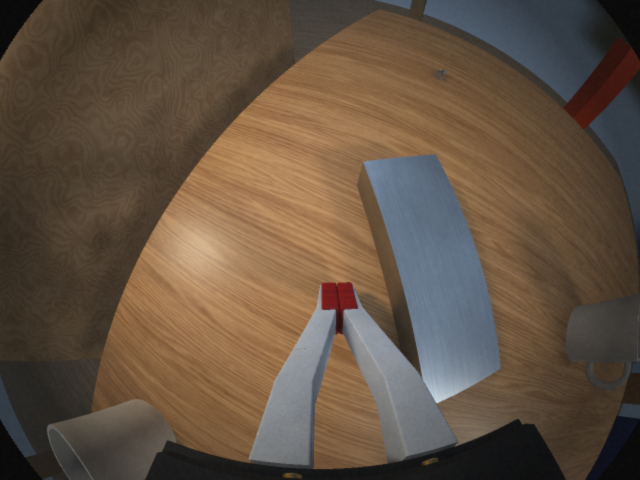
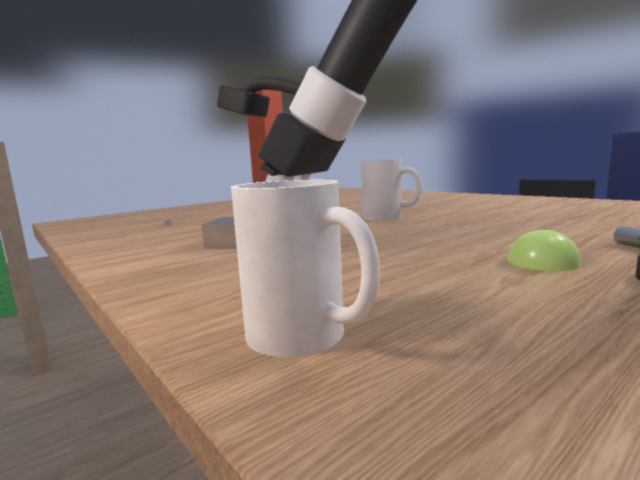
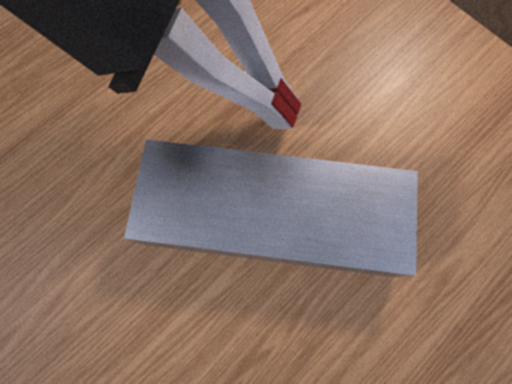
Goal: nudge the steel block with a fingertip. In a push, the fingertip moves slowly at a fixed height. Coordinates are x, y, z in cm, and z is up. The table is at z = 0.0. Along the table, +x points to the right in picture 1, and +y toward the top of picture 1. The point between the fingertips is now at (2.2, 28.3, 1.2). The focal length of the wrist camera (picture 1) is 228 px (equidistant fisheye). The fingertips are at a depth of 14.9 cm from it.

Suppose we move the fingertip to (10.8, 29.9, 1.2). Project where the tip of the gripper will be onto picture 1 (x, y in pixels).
(448, 268)

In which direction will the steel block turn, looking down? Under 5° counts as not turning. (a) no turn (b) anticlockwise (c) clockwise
a
